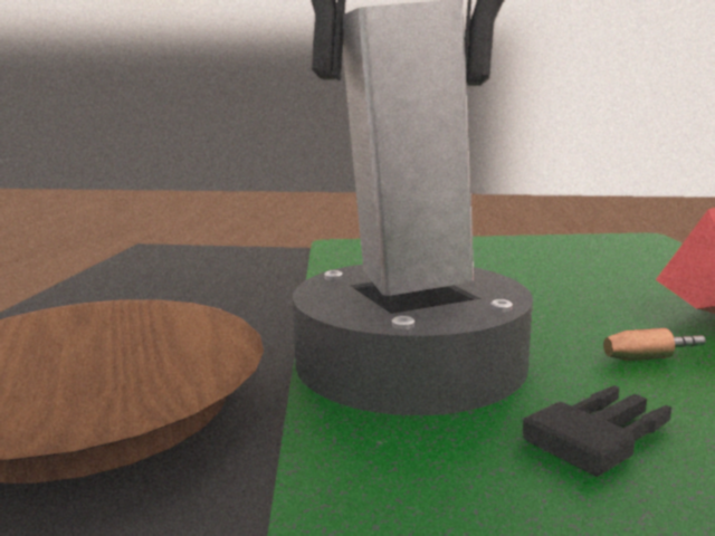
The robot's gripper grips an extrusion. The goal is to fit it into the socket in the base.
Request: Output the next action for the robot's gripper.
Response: Swing the extrusion's back end 4° to the right and 2° away from the viewer, pivoting on its lower end. Roll it 12° anticlockwise, as seen from its back end. Shift the extrusion 1.1 mm to the left and 1.9 mm away from the viewer. Then guide it straight in.
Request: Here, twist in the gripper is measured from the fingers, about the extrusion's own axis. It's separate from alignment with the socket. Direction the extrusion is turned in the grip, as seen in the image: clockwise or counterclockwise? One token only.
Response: counterclockwise
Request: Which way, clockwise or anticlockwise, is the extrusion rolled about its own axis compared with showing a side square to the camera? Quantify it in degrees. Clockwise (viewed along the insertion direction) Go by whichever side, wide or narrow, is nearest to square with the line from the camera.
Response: anticlockwise, 16°
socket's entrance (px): (412, 291)
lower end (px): (416, 274)
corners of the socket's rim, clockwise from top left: (352, 285), (429, 274), (477, 298), (392, 312)
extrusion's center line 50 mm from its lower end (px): (405, 121)
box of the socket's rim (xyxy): [352, 274, 477, 312]
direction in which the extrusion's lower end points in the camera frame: [0.09, 0.95, 0.30]
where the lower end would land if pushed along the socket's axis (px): (416, 293)
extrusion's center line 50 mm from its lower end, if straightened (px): (417, 120)
